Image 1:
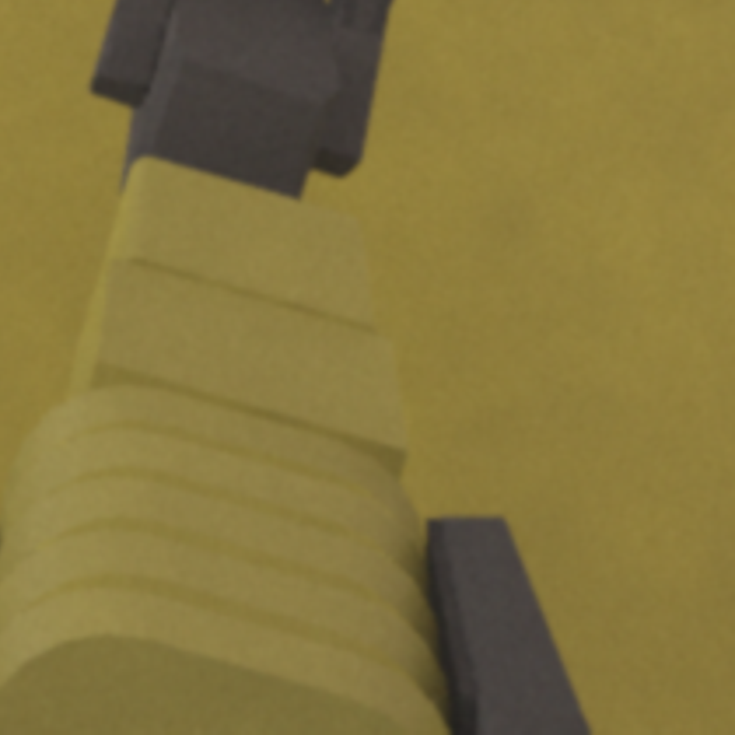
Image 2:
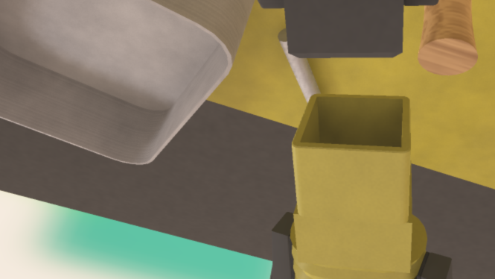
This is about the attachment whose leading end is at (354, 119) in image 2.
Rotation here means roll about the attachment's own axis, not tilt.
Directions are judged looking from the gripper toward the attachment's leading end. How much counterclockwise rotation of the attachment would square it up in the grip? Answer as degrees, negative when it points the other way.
16

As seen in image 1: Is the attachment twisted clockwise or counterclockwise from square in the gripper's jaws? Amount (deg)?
Clockwise, 16°

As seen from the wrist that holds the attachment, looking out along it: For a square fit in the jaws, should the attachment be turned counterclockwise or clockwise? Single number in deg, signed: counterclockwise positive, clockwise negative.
16

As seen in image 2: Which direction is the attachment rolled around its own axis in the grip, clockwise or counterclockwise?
Counterclockwise
